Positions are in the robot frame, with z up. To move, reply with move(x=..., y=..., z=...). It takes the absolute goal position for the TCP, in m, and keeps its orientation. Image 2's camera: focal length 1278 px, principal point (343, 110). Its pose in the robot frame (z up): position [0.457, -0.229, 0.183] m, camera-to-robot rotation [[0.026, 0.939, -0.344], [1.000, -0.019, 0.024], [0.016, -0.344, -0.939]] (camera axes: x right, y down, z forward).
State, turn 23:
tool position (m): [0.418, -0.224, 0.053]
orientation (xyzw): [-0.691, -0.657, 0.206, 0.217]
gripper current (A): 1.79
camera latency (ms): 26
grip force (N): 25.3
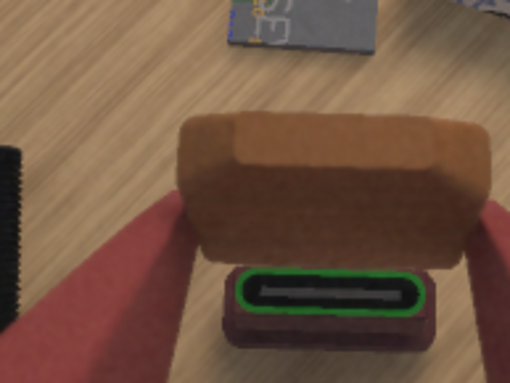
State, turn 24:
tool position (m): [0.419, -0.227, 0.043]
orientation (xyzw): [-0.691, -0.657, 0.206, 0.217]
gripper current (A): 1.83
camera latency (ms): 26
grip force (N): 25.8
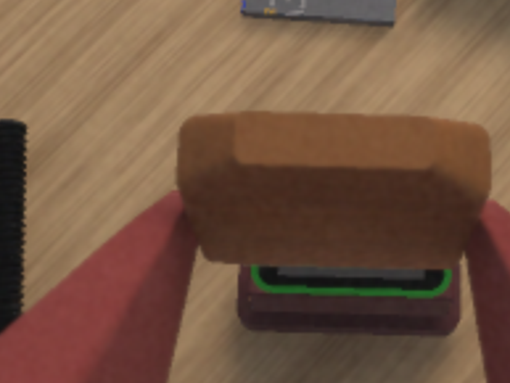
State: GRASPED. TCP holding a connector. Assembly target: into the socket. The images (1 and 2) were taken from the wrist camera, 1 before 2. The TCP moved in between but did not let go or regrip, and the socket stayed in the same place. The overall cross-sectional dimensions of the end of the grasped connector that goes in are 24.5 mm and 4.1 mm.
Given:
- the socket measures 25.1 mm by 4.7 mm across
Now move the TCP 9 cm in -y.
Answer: move(x=0.419, y=-0.317, z=0.043)
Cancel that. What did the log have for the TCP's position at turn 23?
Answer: [0.418, -0.224, 0.053]
